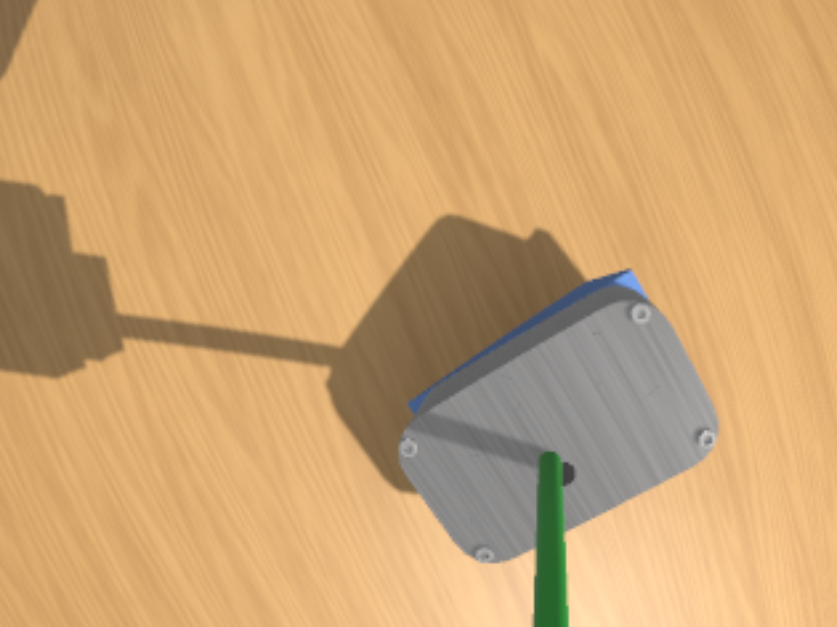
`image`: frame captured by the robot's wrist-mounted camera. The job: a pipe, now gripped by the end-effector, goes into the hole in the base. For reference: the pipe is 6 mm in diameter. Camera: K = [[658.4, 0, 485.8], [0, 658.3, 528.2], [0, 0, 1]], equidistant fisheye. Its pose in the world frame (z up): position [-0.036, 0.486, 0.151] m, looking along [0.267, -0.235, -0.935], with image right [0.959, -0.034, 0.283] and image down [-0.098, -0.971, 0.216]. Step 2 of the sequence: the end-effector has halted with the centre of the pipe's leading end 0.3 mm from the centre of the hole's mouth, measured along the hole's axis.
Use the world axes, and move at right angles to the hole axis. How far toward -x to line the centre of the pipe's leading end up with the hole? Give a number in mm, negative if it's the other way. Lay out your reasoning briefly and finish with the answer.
Move to the right ≈ 3.4 mm, along [0.92, -0.01, 0.38]
Move away from the viewer ≈ 3.6 mm, along [0.08, -0.97, -0.22]
x: 3.4 × 0.92 + 3.6 × 0.08 = 3.4 mm
Answer: -3.4
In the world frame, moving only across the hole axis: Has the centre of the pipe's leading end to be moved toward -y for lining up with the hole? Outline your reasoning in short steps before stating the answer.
Move to the right ≈ 3.4 mm, along [0.92, -0.01, 0.38]
Move away from the viewer ≈ 3.6 mm, along [0.08, -0.97, -0.22]
y: 3.4 × -0.01 + 3.6 × -0.97 = -3.5 mm
Answer: Yes
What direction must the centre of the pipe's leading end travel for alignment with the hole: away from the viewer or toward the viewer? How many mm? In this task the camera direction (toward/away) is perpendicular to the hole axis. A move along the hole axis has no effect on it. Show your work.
Tip at [549, 461], hole at [562, 474]
Gap along the axis ≈ 0.3 mm
Pushed straight in, it lands at [549, 461]
Its miss has a component of 12.7 px toward the viewer
Scale that way ≈ 3.56 px/mm
Offset = 12.7 / 3.56 = 3.6 mm
Answer: Away, 3.6 mm
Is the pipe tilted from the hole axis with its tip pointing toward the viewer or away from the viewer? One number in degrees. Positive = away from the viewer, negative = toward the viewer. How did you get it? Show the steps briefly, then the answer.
If it were straight, the pipe would be seen about 21° from end-on
It's seen about 24° from end-on
Its back end leans 24 - 21 = 3° away from the viewer, so its tip points toward the viewer
Answer: -3
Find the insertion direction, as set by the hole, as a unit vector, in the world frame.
[0.37, 0.23, -0.90]
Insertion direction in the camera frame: [0.09, -0.46, 0.88]
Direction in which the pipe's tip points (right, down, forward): [0.08, -0.49, 0.87]
